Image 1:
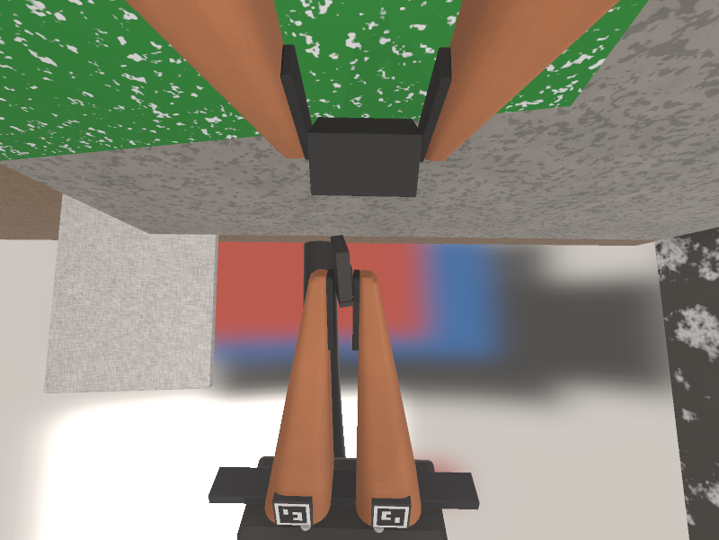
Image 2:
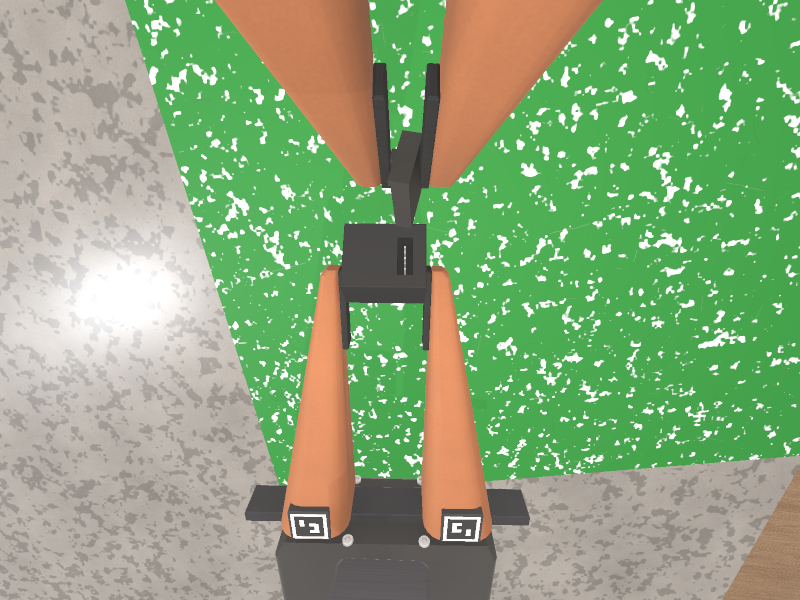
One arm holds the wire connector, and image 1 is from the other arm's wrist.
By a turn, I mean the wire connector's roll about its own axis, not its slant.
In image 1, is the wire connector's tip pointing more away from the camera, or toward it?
toward

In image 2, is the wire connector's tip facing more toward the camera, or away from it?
away

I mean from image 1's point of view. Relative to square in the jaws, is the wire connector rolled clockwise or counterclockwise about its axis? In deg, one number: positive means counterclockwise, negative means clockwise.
+13
